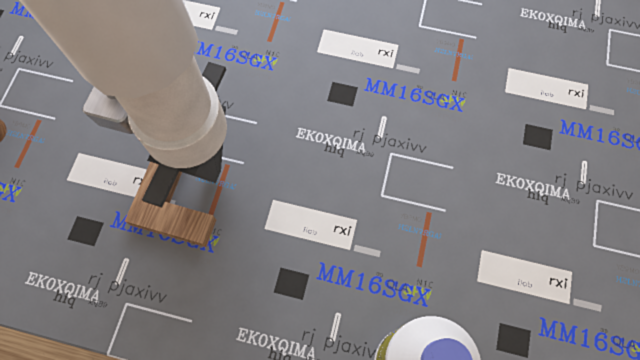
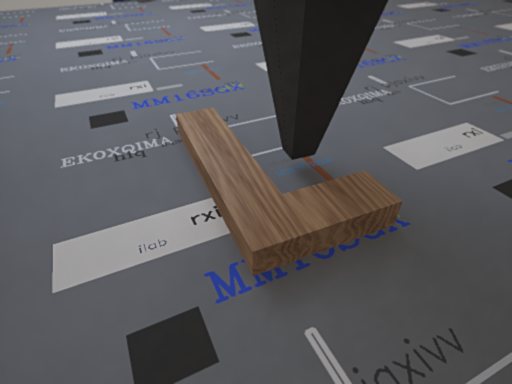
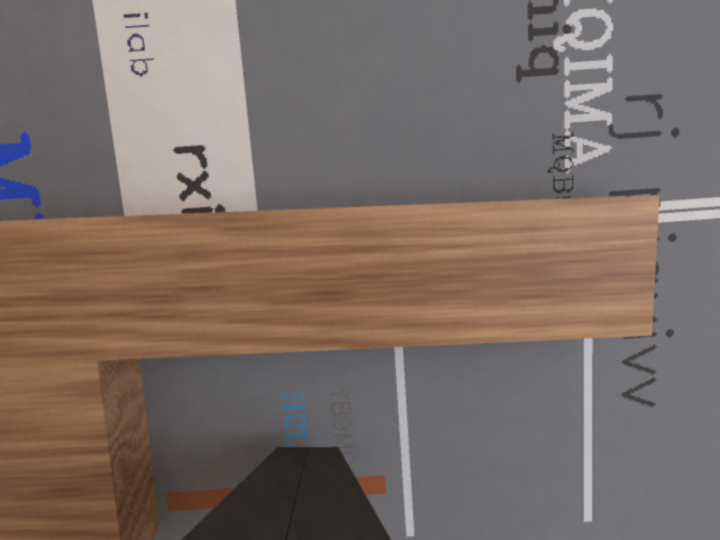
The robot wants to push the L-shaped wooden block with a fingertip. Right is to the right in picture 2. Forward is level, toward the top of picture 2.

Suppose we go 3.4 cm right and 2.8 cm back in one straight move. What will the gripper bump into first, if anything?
The L-shaped wooden block
